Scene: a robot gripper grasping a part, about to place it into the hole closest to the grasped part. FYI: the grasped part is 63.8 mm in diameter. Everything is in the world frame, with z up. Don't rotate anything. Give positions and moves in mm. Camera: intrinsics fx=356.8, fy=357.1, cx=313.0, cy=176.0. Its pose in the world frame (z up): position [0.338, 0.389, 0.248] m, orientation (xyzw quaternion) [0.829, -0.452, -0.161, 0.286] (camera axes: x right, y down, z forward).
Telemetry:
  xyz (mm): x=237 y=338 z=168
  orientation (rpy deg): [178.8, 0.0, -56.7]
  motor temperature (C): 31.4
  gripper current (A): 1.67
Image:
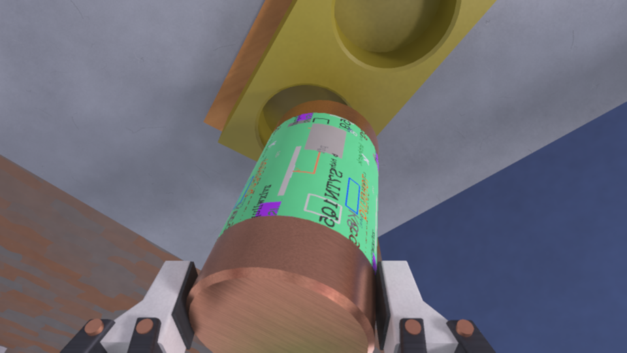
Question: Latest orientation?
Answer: [178.8, 0.0, -56.7]
